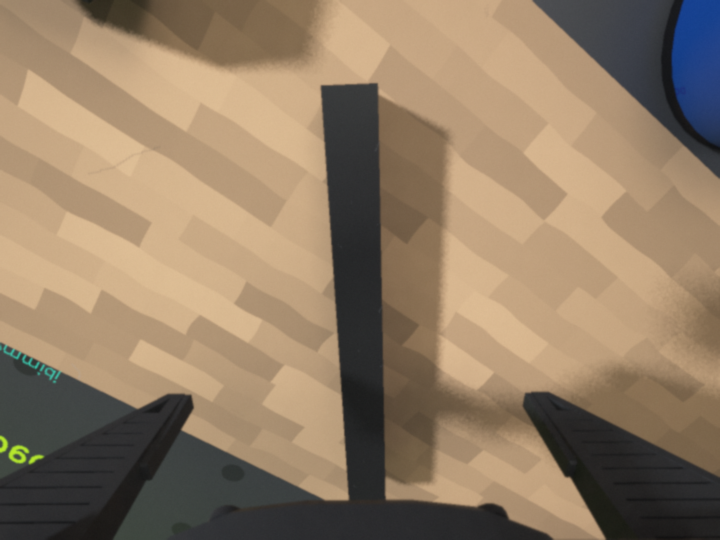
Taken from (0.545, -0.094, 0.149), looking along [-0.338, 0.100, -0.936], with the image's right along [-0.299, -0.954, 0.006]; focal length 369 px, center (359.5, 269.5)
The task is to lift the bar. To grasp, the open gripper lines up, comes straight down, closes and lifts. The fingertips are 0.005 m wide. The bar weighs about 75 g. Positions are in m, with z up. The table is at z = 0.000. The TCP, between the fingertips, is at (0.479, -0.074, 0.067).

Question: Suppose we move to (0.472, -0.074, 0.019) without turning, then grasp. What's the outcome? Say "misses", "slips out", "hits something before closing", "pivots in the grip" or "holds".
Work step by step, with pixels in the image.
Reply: Open fingertips: (251, 333) and (476, 332)
Their height above the table: 0.019 m
Way in: clear.
The fingers overlap it by 0.008 m from their tips.
Width at the pads: 0.016 m
Once gripped, the pads press on it head-on.
Weight: about 75 g
Center of mass: (360, 326), 0.000 m horizontally from the middle of where it's gripped
The pads can hold that.
Answer: holds

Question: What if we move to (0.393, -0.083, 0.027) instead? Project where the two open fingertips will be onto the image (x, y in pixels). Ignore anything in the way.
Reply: (335, 483) and (535, 482)

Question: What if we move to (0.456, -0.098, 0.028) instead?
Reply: (320, 361) and (553, 360)
